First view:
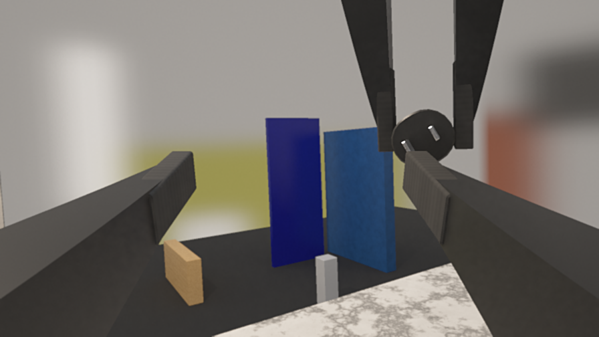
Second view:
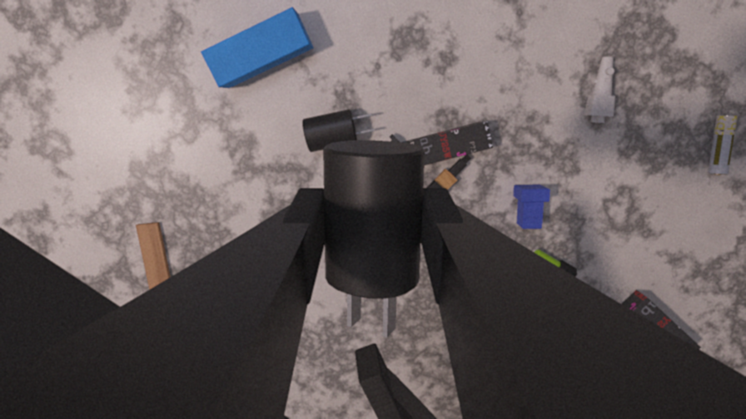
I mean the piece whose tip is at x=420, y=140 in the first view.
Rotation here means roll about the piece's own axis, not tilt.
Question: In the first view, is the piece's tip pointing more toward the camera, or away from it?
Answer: toward
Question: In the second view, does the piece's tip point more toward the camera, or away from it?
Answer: away
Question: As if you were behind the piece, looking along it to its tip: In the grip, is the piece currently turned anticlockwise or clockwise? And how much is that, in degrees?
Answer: clockwise, 27.9 deg
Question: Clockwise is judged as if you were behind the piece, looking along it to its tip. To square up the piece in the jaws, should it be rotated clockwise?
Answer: no
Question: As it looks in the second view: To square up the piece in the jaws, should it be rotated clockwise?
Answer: no
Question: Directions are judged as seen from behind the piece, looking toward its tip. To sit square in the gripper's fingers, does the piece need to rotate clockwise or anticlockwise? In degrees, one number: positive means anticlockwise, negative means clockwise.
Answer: 27.9
